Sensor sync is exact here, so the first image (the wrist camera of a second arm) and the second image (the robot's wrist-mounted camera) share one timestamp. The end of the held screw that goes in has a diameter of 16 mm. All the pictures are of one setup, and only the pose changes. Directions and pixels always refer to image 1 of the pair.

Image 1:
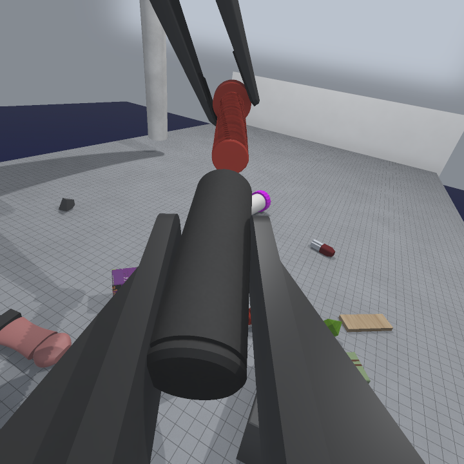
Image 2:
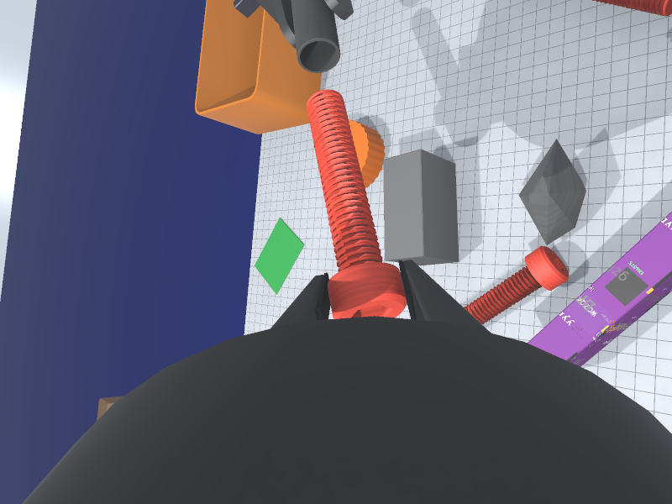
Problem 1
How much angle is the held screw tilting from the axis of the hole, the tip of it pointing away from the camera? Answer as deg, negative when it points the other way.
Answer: -2
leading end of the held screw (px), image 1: (230, 158)
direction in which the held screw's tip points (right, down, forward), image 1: [-0.01, 0.62, -0.78]
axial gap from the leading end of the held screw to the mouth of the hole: 27.1 mm

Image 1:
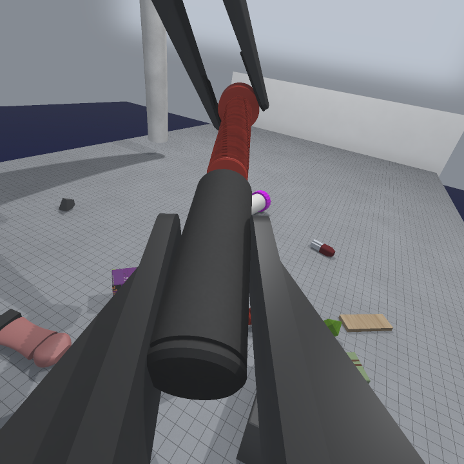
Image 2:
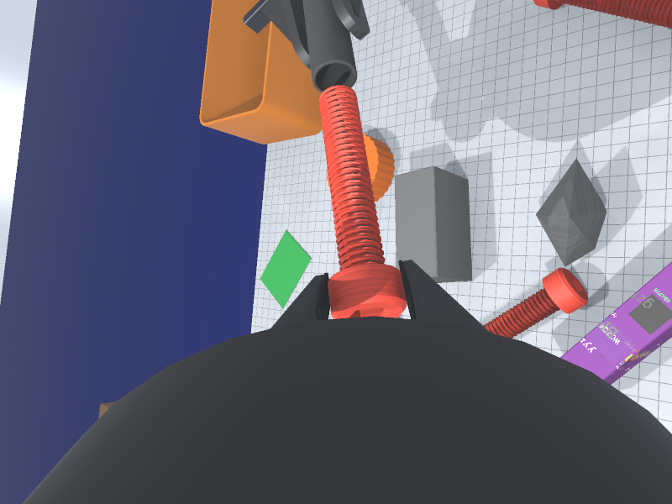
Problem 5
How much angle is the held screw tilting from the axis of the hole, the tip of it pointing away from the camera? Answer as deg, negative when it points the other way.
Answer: 0
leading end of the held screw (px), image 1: (227, 177)
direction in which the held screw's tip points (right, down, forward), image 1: [-0.07, 0.63, -0.77]
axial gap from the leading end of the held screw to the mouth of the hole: 11.1 mm

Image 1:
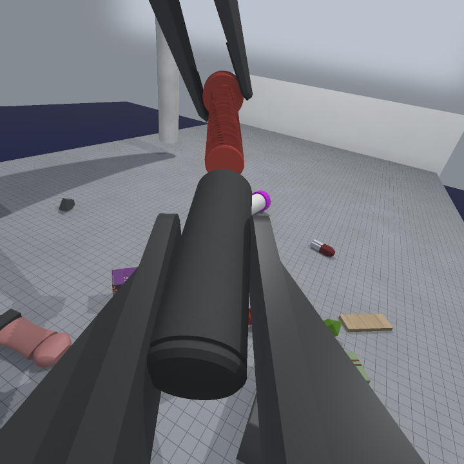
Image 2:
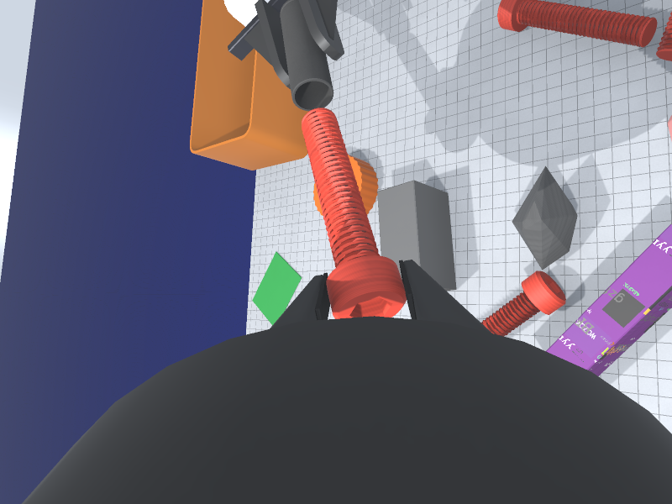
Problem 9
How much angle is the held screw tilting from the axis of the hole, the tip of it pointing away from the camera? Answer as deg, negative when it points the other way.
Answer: 1
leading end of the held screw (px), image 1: (224, 164)
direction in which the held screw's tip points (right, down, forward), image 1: [0.03, 0.67, -0.75]
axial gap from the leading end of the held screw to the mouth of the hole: 18.6 mm
